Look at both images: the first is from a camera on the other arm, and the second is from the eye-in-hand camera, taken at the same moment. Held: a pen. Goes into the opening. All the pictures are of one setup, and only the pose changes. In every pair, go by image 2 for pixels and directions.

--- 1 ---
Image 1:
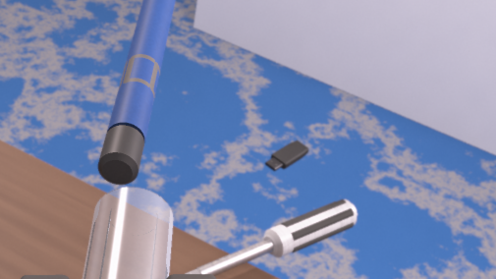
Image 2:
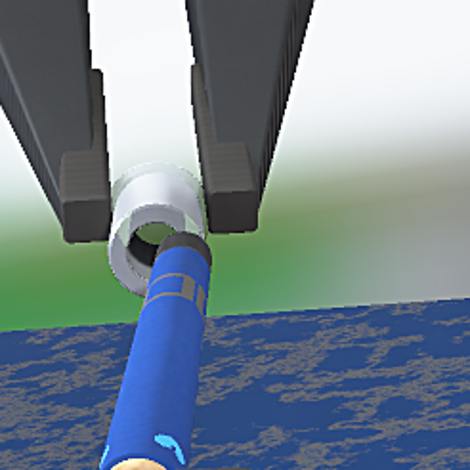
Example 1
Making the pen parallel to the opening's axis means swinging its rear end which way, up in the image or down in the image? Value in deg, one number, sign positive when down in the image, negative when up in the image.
0
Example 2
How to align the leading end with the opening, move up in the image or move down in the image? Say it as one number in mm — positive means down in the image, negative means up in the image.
1.6
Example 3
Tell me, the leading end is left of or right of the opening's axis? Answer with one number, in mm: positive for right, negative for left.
3.9
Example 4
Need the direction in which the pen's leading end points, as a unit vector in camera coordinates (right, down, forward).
[0.01, -0.35, 0.94]

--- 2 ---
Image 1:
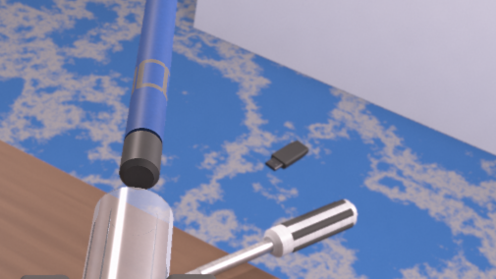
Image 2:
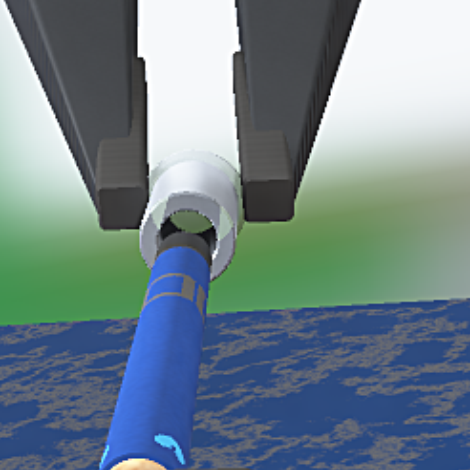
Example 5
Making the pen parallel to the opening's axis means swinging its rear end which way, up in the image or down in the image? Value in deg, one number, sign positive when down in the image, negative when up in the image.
0
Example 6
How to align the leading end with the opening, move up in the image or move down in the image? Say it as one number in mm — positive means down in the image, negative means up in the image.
0.0
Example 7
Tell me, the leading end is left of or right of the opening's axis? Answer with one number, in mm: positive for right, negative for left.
0.0
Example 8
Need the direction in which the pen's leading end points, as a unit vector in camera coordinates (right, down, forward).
[0.01, -0.35, 0.94]

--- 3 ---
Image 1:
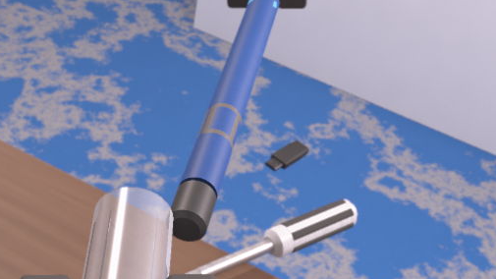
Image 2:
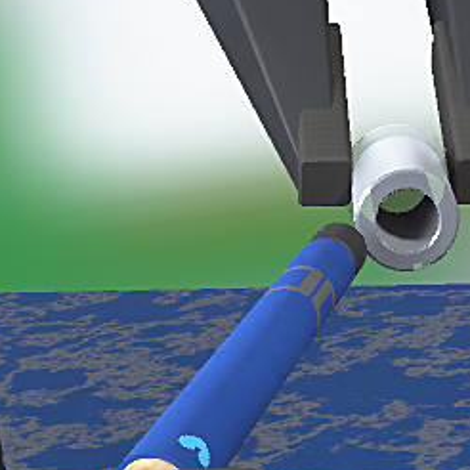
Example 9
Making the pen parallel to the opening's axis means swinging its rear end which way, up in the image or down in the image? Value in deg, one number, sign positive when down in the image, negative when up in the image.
0
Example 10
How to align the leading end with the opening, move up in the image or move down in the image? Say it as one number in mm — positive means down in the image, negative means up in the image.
-3.7
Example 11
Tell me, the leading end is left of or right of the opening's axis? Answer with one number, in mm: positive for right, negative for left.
-9.0
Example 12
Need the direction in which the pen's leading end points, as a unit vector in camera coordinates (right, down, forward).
[0.23, -0.35, 0.91]

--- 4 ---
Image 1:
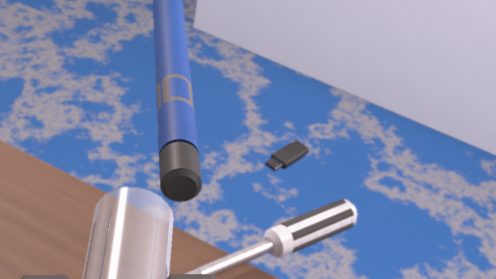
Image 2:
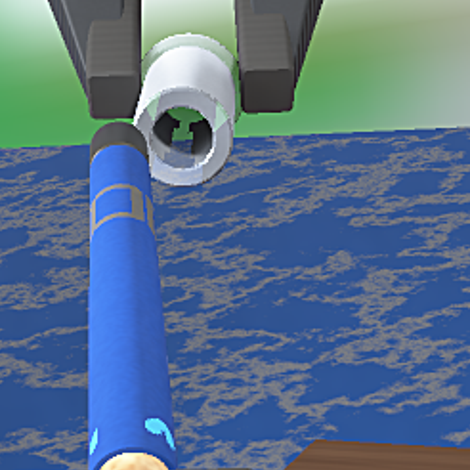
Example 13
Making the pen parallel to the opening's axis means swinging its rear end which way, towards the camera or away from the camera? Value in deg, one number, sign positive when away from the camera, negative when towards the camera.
-2
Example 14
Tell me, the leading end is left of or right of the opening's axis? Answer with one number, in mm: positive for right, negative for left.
-8.1
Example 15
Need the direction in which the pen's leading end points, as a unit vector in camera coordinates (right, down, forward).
[-0.08, -0.49, 0.87]

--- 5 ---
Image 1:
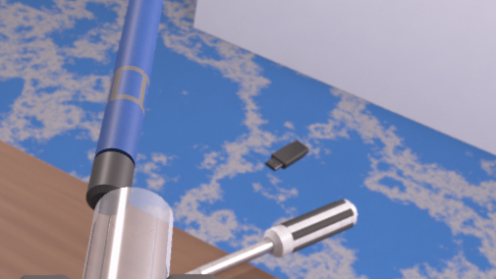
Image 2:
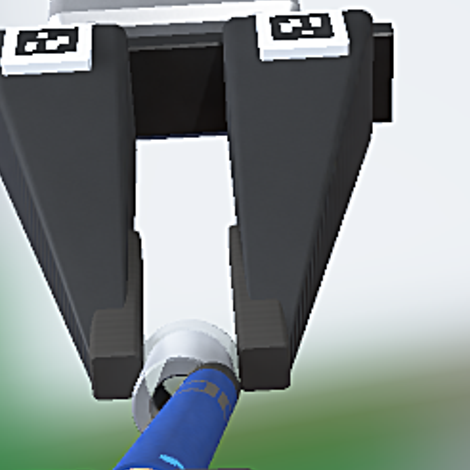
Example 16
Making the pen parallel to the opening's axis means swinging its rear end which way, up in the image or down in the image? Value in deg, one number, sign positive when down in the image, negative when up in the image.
4
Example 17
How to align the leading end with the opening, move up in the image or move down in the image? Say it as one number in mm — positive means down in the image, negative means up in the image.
2.7
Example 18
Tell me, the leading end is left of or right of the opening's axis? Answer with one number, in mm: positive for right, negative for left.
4.6
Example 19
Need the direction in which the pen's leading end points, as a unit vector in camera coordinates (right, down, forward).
[0.05, -0.16, 0.99]

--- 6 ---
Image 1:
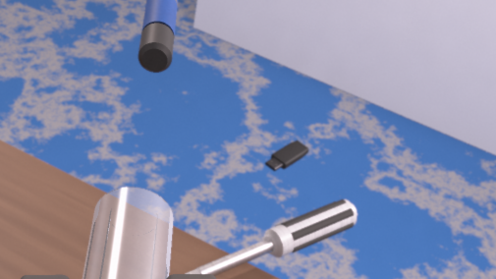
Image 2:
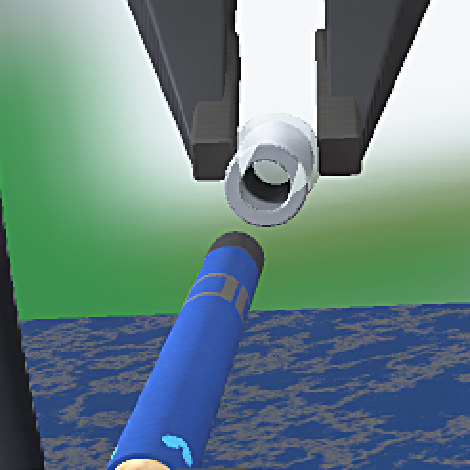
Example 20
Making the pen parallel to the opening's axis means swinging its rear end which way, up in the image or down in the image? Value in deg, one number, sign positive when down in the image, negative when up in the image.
0
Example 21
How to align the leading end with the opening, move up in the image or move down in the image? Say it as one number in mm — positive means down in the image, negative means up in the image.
0.0
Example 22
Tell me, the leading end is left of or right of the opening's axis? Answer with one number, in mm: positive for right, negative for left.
-0.2
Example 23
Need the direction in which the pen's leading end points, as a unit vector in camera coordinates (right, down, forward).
[0.09, -0.35, 0.93]
